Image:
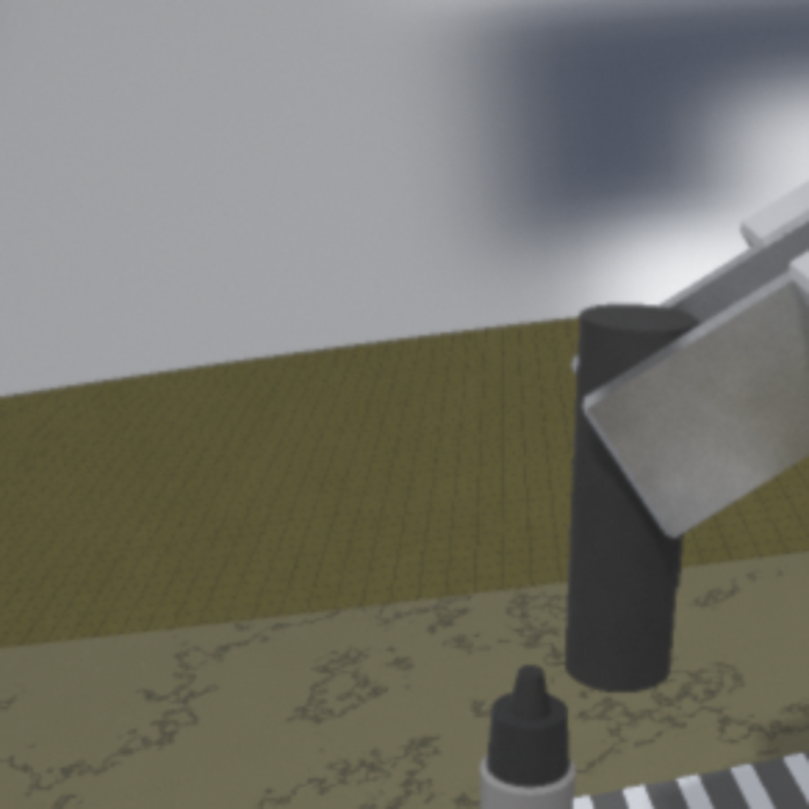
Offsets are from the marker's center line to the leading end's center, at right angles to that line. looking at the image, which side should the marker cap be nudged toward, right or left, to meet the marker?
left
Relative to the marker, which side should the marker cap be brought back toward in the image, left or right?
Left
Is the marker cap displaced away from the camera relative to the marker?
Yes
